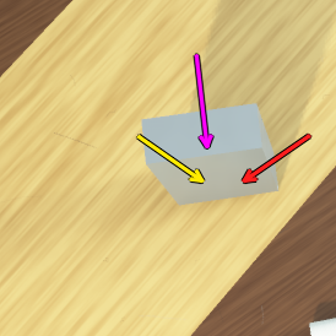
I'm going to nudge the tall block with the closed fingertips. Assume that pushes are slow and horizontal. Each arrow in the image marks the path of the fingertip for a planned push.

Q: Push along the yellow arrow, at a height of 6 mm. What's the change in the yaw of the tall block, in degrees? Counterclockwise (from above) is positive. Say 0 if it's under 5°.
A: 25

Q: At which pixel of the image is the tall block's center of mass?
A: [215, 157]

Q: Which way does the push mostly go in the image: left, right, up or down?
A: right

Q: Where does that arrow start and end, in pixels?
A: From [139, 136] to [201, 180]
